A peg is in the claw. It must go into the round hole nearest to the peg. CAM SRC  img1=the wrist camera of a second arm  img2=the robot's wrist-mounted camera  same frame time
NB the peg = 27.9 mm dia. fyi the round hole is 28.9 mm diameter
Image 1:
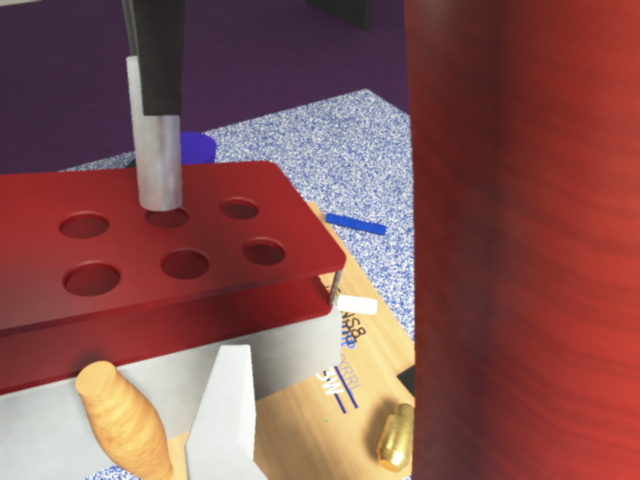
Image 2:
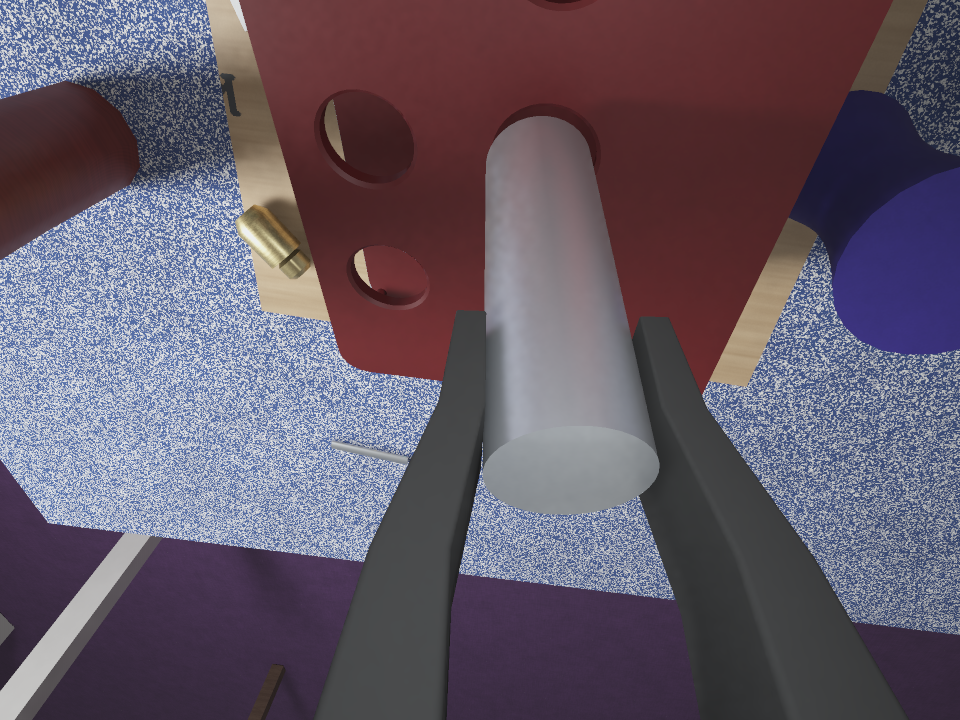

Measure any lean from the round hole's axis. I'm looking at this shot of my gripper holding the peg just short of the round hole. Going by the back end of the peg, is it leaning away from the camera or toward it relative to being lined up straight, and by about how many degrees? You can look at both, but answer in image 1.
Away from the camera, 8°
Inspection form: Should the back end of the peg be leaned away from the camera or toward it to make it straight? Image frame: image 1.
The back end should be leaned 8° toward the camera.
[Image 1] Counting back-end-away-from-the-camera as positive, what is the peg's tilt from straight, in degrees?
8 degrees
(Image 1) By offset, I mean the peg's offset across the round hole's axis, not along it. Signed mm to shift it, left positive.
-4.1 mm
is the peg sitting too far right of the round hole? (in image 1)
no
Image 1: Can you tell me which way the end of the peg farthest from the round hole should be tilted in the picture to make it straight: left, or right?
Right
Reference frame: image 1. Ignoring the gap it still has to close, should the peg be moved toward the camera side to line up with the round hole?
No
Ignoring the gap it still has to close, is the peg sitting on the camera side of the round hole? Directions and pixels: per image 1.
Yes
